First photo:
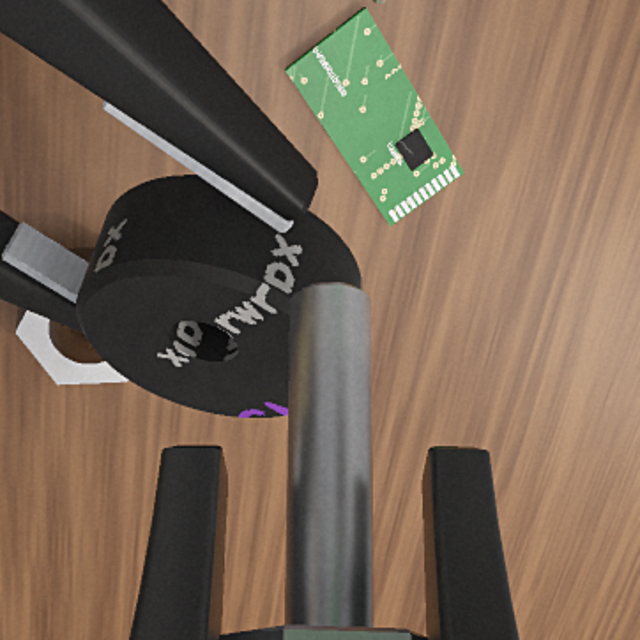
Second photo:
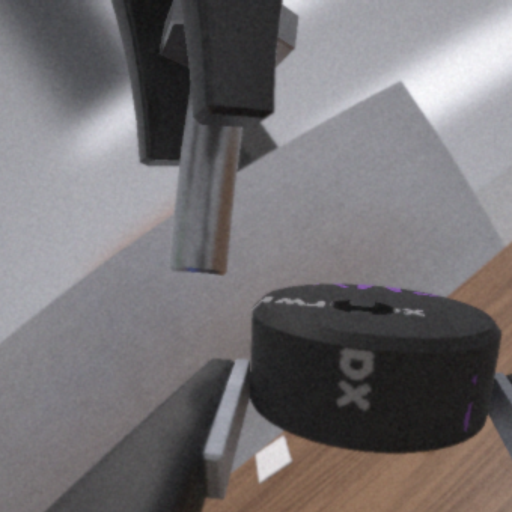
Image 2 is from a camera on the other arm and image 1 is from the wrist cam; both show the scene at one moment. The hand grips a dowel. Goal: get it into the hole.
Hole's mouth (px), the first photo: [203, 342]
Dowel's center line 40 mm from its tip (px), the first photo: [329, 619]
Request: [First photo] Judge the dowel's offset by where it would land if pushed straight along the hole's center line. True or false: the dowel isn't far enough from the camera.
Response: True
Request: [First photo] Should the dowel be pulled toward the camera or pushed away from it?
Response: pushed
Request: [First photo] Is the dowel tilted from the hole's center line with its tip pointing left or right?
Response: Left
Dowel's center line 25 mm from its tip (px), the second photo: [212, 134]
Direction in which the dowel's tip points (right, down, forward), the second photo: [-0.09, 0.99, 0.08]
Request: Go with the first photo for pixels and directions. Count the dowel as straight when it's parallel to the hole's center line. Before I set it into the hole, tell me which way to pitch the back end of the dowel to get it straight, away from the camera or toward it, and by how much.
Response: Toward the camera by 7°
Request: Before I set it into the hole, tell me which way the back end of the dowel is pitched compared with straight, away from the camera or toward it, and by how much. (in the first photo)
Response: Away from the camera by 7°
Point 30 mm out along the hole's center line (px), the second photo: [377, 118]
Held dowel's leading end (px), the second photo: [197, 274]
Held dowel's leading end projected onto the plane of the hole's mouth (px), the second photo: [196, 291]
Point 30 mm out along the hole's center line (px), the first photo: [148, 528]
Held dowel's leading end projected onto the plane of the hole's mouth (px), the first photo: [335, 278]
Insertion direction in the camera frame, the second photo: [-0.06, 0.95, 0.32]
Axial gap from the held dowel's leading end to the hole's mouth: 3.0 mm
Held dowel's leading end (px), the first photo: [330, 298]
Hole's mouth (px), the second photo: [363, 307]
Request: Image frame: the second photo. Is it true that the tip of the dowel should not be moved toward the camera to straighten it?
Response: Yes
